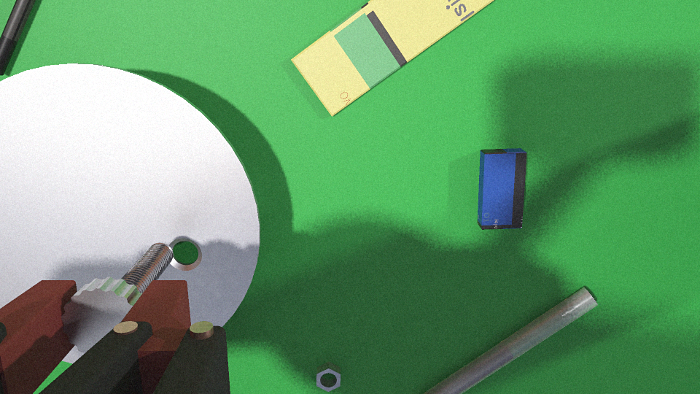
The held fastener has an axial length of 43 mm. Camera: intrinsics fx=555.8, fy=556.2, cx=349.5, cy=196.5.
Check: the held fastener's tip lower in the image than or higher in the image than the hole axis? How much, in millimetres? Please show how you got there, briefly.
Tip at [161, 253], hole at [184, 254]
Gap along the axis ≈ 11.1 mm
Pushed straight in, it lands at [171, 240]
Its miss has a component of 14.3 px up in the image
Scale that way ≈ 2.81 px/mm
Offset = 14.3 / 2.81 = 5.1 mm
So: higher, 5.1 mm
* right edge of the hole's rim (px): [197, 254]
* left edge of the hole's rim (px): [171, 254]
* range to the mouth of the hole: 19.4 cm
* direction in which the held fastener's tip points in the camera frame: [0.00, -0.29, 0.96]
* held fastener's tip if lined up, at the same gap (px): [174, 268]
